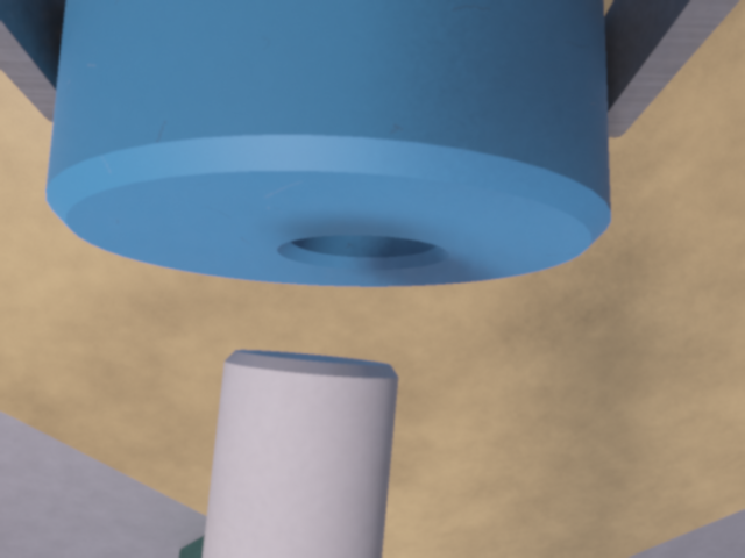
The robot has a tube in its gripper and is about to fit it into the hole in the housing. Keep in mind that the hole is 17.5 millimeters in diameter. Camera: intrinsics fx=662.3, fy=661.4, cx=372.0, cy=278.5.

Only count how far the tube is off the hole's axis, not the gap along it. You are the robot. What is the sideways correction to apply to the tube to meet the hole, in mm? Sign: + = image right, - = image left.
+4.7 mm
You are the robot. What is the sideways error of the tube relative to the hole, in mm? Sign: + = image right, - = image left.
-4.7 mm
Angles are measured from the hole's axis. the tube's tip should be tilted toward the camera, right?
no
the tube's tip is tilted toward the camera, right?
yes
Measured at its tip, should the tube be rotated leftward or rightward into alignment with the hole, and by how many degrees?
Leftward, 4°
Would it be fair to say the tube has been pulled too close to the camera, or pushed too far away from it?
pulled
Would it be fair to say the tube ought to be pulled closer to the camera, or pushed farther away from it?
pushed
